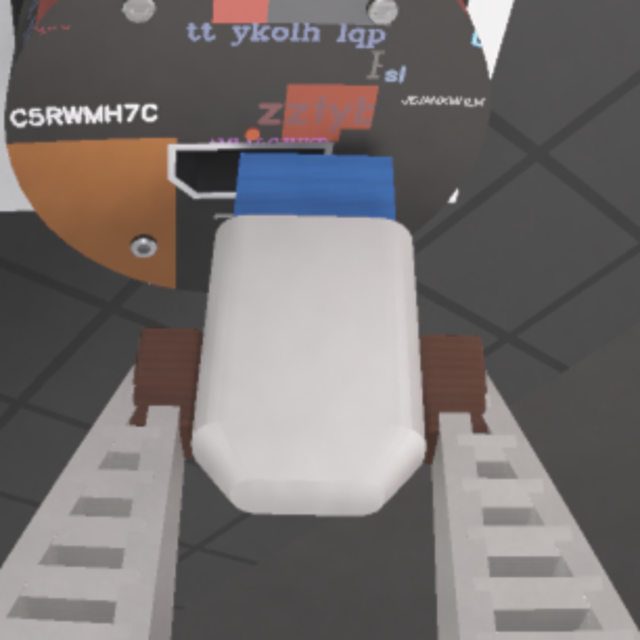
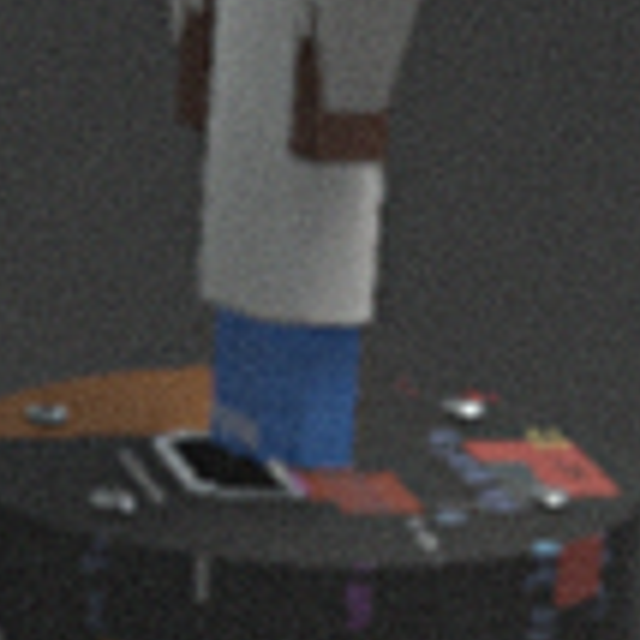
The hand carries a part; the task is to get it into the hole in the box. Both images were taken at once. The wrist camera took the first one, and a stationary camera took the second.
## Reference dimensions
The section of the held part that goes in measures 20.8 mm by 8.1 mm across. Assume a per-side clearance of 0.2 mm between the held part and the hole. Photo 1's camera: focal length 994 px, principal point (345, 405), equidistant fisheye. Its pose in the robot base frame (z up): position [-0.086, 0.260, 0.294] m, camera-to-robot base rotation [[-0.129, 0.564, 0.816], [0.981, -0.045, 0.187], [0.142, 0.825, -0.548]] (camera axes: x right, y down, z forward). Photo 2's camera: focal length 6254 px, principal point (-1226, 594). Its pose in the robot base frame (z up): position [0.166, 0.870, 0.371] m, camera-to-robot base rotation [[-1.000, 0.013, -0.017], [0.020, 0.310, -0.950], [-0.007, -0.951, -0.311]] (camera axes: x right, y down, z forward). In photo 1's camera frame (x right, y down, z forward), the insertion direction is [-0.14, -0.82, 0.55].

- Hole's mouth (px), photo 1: (249, 170)
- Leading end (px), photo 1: (315, 175)
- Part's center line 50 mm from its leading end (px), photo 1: (307, 477)
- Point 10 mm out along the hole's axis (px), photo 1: (254, 219)
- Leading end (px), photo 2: (272, 451)
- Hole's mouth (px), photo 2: (224, 463)
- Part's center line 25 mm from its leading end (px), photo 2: (290, 199)
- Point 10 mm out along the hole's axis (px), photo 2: (230, 367)
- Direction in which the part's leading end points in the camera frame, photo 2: [-0.03, 0.99, 0.17]
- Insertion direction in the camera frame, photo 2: [0.01, 0.95, 0.31]
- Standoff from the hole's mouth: 4 mm
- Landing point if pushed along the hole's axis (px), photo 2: (270, 489)
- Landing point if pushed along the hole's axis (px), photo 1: (312, 157)

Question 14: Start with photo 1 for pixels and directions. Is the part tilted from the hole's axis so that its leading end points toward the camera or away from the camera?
Away

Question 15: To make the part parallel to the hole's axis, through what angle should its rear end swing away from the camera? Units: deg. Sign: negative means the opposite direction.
4

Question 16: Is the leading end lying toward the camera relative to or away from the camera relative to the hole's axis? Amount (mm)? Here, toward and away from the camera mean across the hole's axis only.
Toward, 1 mm

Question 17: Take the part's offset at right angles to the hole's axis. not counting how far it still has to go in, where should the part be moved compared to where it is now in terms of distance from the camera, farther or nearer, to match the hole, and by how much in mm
farther, 1 mm

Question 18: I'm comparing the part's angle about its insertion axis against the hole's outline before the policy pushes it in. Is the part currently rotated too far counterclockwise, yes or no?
Yes.

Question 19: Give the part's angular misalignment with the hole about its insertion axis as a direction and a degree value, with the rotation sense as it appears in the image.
anticlockwise 5 deg

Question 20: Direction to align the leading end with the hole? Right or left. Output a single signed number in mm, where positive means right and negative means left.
-9

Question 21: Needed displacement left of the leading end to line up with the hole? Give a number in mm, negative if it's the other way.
9
